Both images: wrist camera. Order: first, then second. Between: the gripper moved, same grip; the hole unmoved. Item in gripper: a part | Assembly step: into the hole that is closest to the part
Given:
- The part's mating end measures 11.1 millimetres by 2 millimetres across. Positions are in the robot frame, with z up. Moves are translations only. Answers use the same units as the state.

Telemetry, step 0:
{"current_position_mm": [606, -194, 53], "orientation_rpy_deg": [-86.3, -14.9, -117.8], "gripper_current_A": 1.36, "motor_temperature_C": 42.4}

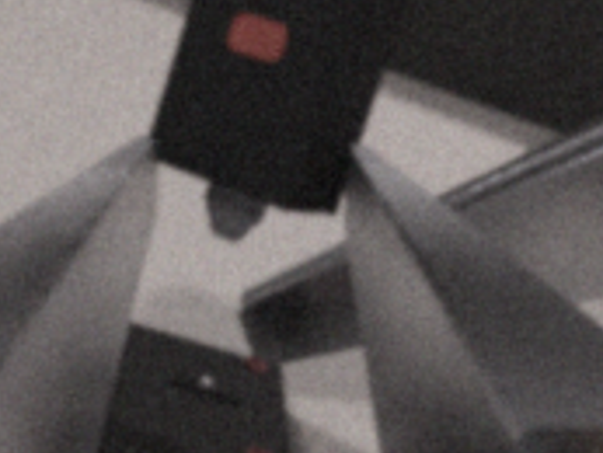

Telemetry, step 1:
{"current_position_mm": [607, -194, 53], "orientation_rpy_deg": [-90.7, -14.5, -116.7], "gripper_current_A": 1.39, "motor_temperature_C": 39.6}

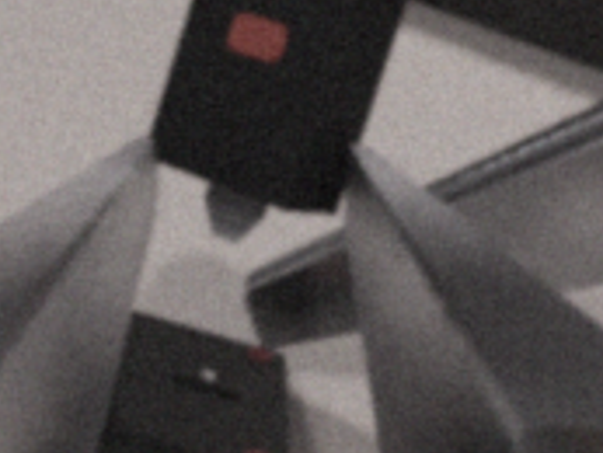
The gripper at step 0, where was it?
[606, -194, 53]

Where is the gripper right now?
[607, -194, 53]
